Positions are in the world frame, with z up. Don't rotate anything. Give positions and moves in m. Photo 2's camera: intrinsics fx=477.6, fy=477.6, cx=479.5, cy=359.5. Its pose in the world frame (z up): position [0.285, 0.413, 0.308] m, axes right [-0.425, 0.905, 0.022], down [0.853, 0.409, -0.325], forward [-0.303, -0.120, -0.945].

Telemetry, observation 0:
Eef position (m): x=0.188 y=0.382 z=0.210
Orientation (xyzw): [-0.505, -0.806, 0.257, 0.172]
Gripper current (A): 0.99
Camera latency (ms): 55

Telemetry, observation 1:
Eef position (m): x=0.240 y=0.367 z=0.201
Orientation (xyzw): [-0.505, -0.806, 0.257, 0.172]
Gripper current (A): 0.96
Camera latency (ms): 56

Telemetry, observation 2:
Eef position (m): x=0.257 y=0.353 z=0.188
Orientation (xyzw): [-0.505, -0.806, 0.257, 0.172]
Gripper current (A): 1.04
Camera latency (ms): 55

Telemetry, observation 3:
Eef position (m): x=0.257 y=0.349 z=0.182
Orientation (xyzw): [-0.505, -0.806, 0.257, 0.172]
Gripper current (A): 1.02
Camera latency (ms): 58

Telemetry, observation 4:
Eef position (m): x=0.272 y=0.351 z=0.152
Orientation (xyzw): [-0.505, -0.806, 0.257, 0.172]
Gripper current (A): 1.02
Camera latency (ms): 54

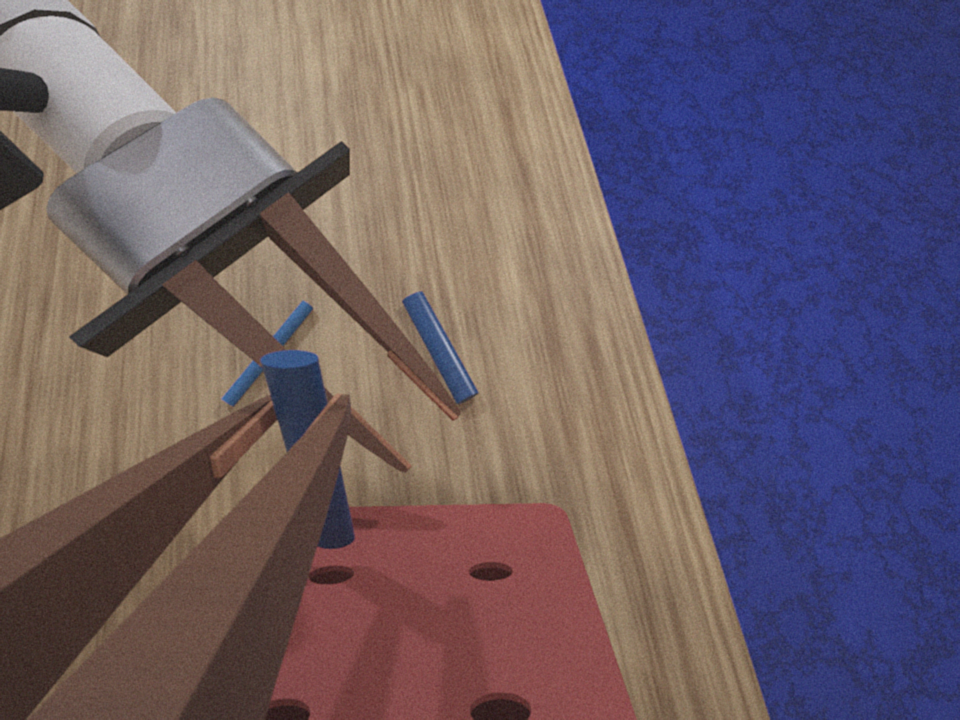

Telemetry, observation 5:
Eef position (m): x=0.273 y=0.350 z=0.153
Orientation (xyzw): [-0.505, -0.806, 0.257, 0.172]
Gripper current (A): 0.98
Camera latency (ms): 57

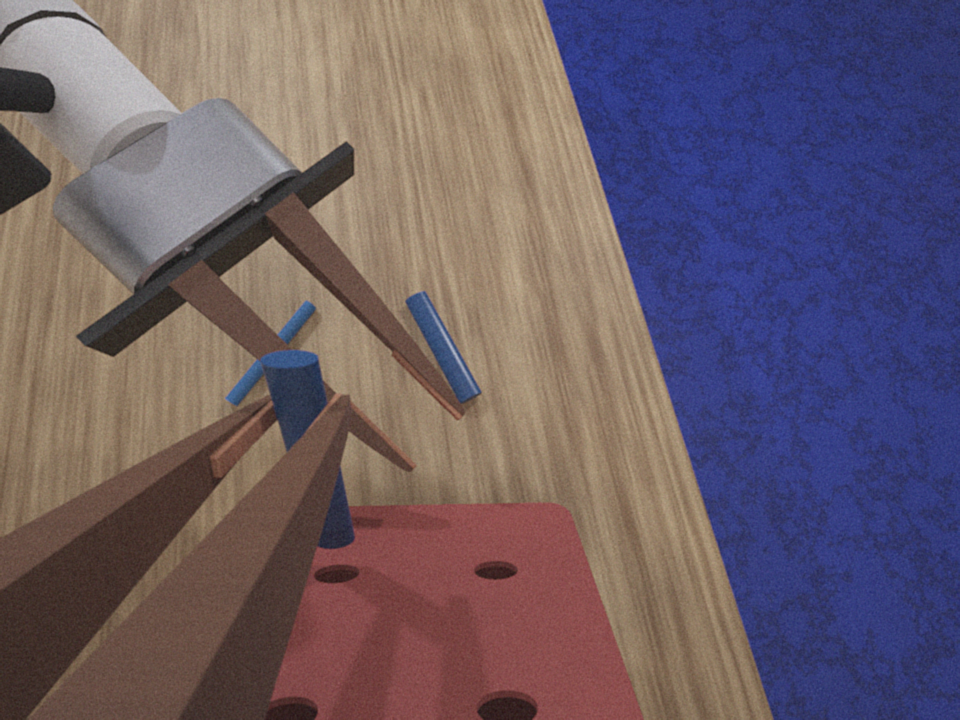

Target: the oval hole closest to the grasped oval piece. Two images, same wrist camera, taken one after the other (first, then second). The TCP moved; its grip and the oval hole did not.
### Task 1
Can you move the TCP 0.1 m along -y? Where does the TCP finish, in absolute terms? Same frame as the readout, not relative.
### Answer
x=0.273 y=0.250 z=0.153

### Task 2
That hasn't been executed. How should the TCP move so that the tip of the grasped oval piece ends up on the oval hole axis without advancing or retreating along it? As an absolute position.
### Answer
x=0.273 y=0.350 z=0.153

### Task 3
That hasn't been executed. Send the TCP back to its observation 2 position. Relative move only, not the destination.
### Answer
x=-0.016 y=0.003 z=0.035
